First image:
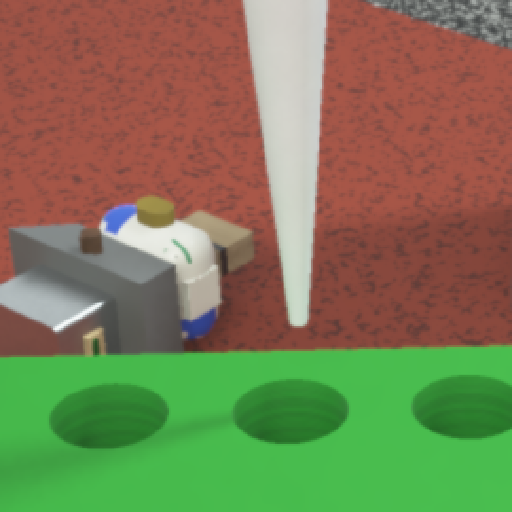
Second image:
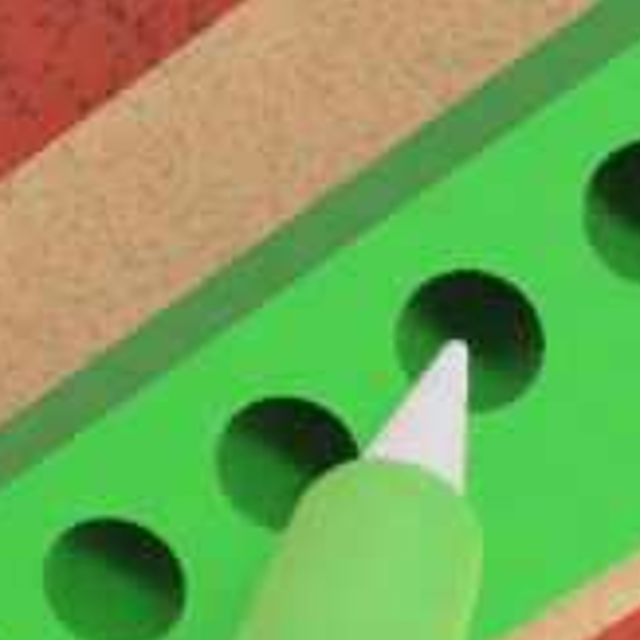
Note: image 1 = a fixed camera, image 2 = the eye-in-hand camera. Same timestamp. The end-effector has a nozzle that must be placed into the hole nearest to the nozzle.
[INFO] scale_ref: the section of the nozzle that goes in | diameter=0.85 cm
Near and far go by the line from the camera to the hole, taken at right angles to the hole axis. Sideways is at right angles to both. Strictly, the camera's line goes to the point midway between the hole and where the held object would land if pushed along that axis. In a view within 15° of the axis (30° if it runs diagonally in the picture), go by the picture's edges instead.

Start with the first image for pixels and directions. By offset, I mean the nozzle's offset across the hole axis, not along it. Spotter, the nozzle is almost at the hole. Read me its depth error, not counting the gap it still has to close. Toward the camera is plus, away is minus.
-1.5 mm
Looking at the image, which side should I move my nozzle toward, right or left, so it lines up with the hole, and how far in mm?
Left, 1.2 mm
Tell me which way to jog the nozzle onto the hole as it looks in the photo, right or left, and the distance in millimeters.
Left, 1.2 millimeters
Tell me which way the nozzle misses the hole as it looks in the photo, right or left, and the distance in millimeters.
Right, 1.2 millimeters
